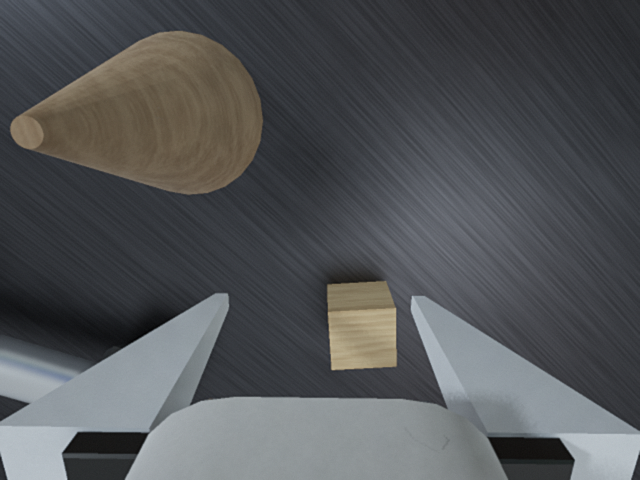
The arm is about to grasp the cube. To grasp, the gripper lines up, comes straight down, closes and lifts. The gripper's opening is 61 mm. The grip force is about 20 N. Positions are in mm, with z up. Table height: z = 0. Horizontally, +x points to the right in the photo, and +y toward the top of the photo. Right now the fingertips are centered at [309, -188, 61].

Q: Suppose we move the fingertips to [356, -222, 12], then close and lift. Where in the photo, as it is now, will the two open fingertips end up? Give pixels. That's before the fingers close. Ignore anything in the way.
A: [356, 319] and [486, 321]

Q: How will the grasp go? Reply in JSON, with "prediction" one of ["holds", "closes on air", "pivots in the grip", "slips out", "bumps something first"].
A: {"prediction": "bumps something first"}

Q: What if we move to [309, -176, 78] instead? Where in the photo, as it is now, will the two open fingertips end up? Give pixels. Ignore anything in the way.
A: [213, 289] and [425, 291]

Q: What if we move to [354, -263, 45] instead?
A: [354, 445] and [498, 447]

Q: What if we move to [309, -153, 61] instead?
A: [221, 197] and [418, 199]

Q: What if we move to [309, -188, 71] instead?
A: [221, 314] and [417, 316]

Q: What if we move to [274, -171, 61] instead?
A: [119, 254] and [308, 256]

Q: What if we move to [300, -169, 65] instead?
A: [195, 249] and [391, 252]
